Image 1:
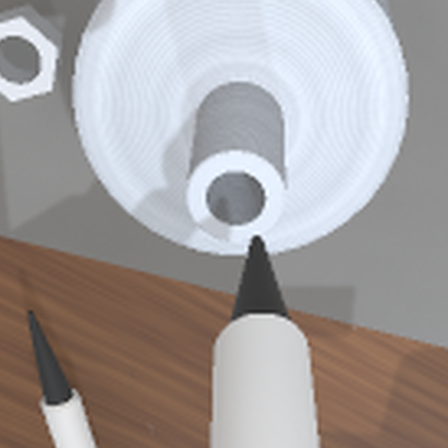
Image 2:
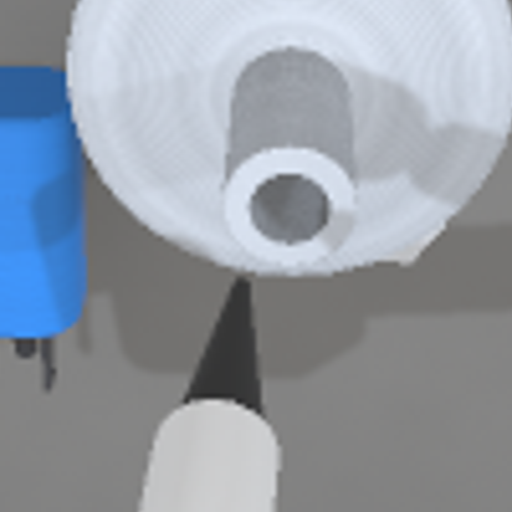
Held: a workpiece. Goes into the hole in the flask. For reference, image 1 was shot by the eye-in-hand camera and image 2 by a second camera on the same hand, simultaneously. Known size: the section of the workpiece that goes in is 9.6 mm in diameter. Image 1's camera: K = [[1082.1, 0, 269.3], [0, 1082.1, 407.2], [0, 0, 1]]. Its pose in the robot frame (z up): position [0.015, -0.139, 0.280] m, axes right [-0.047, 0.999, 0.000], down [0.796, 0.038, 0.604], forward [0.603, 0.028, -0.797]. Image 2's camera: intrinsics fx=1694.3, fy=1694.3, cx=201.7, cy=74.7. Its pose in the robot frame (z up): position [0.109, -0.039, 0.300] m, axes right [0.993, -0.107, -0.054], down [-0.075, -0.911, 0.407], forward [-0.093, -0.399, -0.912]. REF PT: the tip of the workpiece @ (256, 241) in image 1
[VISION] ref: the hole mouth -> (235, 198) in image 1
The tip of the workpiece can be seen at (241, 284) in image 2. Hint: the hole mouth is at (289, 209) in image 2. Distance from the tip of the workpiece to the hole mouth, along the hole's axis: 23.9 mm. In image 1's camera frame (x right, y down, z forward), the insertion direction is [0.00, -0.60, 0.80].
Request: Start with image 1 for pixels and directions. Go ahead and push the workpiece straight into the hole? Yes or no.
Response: No. Swing the workpiece's tail end 2° farther from the camera, pivoting on its leading end. Move the workpiece 3.6 mm left and 5.0 mm farther from the camera. Then slide it straight in.
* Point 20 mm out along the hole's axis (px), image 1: (232, 256)
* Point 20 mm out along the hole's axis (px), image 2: (288, 291)
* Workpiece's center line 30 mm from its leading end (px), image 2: (218, 438)
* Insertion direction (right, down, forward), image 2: [0.05, -0.41, 0.91]
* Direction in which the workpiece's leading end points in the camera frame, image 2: [0.10, -0.39, 0.92]
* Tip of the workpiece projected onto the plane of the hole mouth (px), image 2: (248, 186)
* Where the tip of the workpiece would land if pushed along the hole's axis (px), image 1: (258, 173)

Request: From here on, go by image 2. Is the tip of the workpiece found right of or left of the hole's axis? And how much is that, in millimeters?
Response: Left, 5.4 mm

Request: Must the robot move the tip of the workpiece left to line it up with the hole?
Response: No
